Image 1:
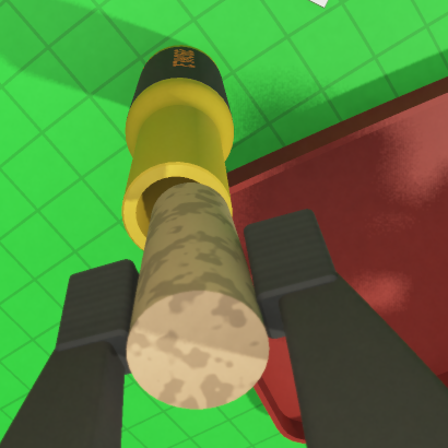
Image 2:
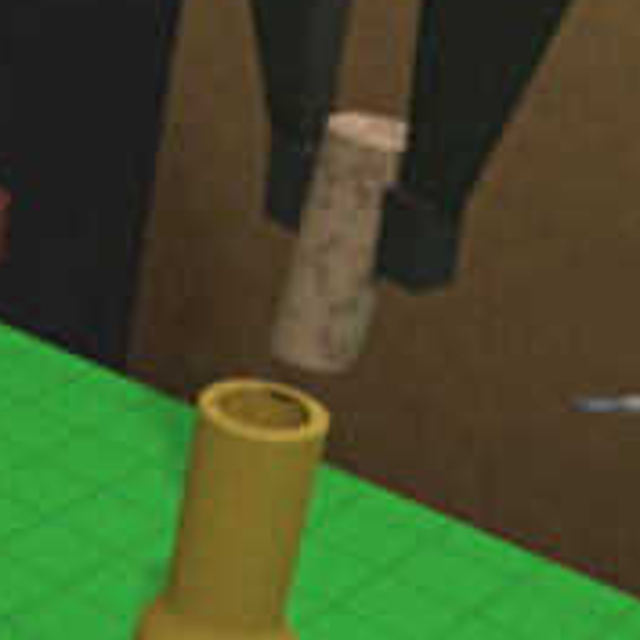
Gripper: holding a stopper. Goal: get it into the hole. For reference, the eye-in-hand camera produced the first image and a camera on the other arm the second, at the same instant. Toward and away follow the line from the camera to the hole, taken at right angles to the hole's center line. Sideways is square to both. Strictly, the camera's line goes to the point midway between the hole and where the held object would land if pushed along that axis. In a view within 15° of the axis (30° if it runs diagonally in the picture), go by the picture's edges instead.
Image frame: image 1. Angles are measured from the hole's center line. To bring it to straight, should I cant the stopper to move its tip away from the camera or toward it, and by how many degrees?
Tip toward the camera, 5°

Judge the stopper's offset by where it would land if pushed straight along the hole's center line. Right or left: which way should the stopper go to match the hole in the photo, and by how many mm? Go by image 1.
Left, 2.4 mm

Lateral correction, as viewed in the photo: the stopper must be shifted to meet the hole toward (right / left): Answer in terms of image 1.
Left

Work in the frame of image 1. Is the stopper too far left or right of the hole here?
right

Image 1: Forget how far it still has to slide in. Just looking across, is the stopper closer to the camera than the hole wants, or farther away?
closer

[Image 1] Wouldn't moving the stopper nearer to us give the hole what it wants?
No

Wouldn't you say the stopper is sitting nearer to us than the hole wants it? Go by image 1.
Yes
